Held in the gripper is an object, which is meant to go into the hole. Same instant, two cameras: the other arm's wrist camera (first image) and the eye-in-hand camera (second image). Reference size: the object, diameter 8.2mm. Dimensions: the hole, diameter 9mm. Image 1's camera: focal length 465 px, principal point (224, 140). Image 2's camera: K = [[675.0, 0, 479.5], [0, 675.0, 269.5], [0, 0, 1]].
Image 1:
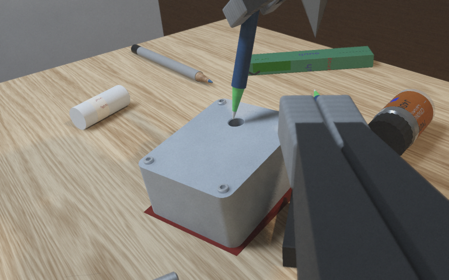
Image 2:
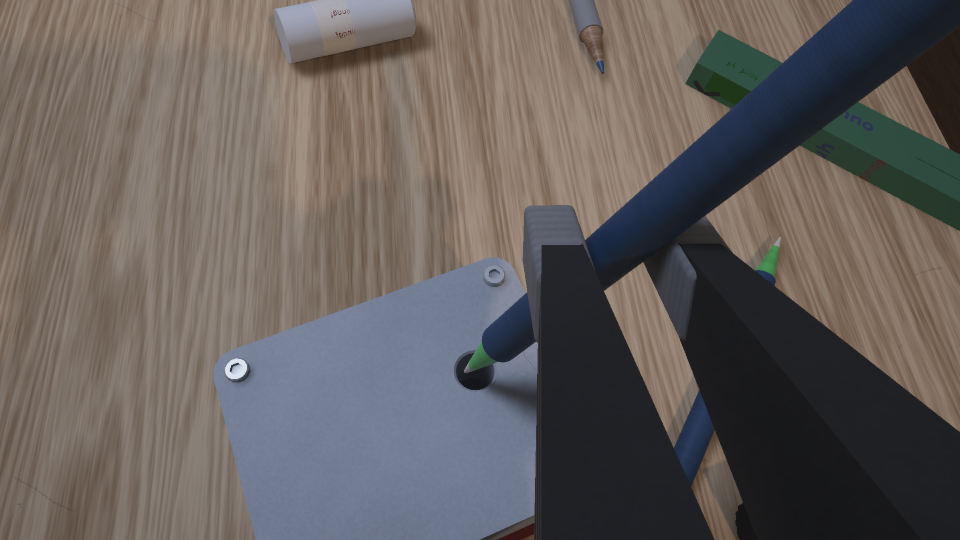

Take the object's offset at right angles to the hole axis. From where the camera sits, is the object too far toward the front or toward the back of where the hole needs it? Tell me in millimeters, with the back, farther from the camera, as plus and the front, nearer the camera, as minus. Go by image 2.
-1.5 mm
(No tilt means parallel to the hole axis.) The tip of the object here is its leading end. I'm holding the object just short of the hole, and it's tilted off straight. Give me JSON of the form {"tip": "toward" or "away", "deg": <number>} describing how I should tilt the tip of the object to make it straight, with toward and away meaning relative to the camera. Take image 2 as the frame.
{"tip": "away", "deg": 4}
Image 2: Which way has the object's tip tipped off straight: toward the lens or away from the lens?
Toward the lens, by 4°.
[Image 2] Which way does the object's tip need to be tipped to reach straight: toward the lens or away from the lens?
Away from the lens, by 4°.
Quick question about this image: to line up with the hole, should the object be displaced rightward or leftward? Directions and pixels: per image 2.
It should be displaced rightward.
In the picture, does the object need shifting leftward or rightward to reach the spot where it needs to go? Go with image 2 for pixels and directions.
It needs shifting rightward.
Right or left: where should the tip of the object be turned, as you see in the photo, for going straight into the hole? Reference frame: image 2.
right
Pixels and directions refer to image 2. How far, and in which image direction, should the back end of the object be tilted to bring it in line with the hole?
20° to the left
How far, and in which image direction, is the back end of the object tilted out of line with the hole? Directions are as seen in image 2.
20° to the right
